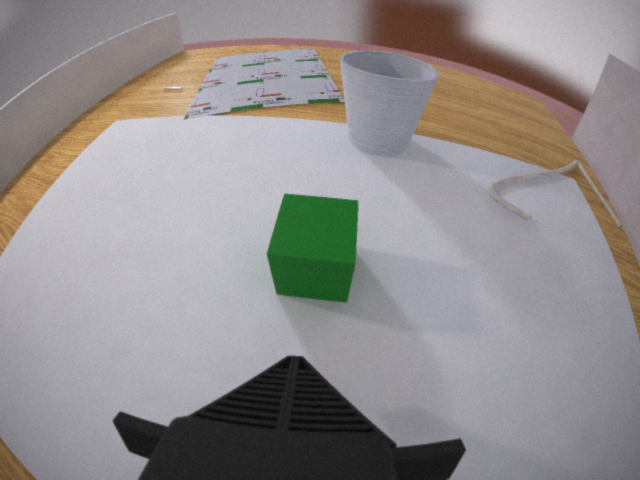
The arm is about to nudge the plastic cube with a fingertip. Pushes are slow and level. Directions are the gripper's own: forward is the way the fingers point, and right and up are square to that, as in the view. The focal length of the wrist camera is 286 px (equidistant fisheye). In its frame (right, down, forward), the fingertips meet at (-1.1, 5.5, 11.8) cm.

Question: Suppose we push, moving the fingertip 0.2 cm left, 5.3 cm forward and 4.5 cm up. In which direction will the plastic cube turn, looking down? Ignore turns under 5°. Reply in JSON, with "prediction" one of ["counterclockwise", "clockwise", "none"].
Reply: {"prediction": "clockwise"}

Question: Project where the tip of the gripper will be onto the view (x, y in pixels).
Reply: (301, 240)

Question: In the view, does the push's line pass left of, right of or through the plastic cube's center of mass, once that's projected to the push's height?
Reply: Left of it
